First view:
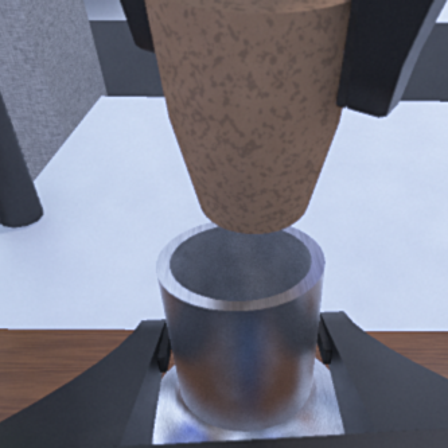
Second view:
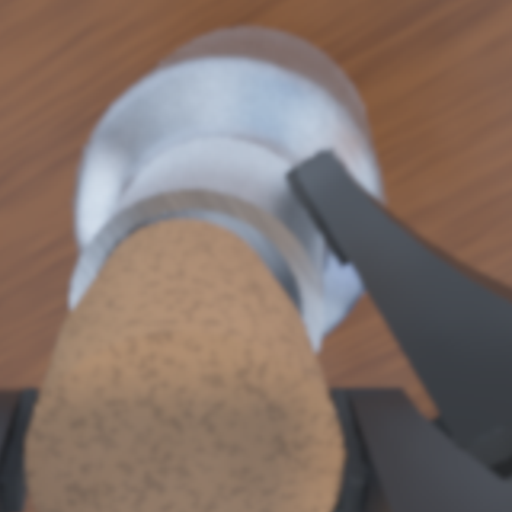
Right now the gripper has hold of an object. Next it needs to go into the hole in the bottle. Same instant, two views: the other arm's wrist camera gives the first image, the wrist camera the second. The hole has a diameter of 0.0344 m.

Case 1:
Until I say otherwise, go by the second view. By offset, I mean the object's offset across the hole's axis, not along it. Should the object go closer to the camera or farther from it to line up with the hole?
Farther
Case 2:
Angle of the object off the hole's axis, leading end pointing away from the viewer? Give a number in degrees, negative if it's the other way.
-6
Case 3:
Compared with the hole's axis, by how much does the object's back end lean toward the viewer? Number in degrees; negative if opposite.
-6
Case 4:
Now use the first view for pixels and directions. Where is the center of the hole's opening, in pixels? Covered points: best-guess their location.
(240, 257)
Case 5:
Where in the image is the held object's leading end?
(254, 198)
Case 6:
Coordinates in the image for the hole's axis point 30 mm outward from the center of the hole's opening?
(234, 127)
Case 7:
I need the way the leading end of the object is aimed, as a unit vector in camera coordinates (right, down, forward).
[-0.01, 0.62, 0.78]
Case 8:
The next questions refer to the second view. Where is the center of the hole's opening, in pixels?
(195, 316)
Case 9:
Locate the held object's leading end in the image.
(184, 300)
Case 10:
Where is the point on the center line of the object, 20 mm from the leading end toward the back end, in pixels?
(184, 372)
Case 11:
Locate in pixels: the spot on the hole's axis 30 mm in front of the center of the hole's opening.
(170, 392)
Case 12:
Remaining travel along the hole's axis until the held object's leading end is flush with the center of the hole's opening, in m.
0.0124 m
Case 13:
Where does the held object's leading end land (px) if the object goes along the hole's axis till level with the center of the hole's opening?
(194, 274)
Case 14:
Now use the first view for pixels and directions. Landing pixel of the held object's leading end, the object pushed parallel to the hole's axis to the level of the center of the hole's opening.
(254, 245)
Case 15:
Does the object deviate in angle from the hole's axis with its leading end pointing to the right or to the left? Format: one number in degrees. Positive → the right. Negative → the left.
-1
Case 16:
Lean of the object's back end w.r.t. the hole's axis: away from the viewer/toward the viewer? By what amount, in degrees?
11° toward
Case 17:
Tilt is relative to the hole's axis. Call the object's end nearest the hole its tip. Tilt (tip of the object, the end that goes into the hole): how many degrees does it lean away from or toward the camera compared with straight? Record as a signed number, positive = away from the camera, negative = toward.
11°
